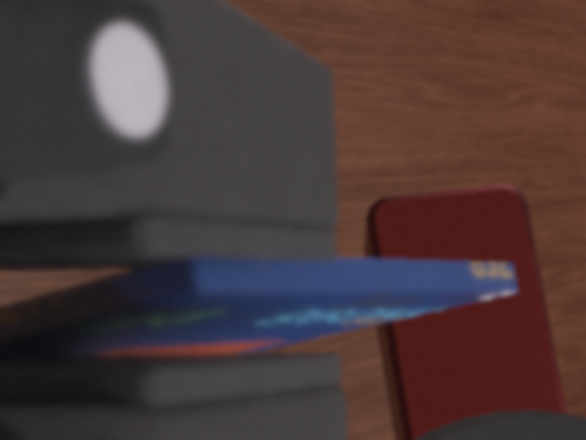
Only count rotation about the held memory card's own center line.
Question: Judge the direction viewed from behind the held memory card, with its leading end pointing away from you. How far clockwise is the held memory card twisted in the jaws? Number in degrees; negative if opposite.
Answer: -10
